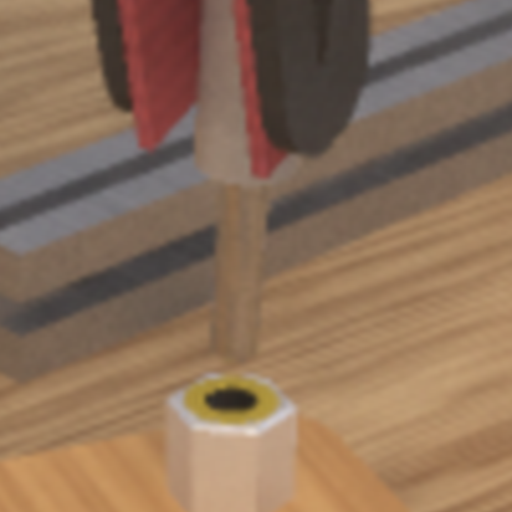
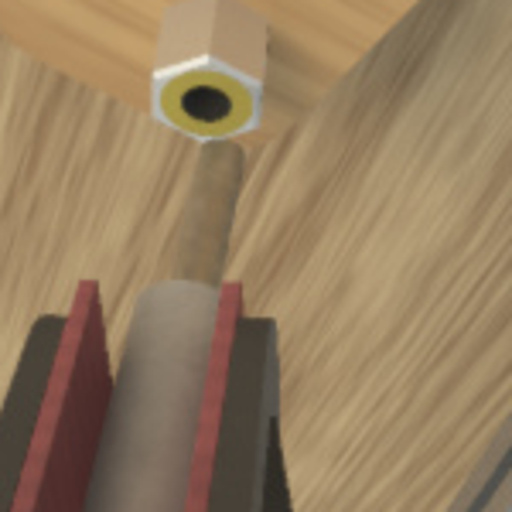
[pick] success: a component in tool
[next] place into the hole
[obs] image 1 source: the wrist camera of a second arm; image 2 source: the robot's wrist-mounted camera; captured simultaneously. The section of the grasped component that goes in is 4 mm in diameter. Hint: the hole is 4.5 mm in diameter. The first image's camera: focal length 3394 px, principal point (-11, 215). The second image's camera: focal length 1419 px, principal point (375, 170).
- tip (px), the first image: (233, 353)
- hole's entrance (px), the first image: (231, 400)
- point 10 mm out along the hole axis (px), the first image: (233, 291)
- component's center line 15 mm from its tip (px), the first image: (243, 193)
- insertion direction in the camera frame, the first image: [0.02, 0.90, 0.44]
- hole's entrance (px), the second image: (206, 104)
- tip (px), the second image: (223, 149)
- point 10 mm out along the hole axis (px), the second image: (194, 191)
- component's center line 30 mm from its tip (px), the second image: (159, 448)
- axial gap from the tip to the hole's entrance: 3 mm
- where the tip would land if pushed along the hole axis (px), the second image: (226, 127)
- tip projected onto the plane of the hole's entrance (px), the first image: (233, 381)

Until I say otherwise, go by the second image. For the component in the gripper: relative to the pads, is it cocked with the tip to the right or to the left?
right

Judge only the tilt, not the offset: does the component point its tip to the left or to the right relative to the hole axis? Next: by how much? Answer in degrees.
right, 3.7 deg

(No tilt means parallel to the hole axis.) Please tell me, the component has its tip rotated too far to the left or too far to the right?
Too far to the right.

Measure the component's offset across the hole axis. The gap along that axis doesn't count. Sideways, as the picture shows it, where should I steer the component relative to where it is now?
Further left

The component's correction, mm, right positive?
-2 mm

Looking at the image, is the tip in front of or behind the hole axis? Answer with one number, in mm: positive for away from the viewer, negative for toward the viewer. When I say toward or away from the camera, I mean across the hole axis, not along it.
+3

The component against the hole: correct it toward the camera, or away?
toward the camera
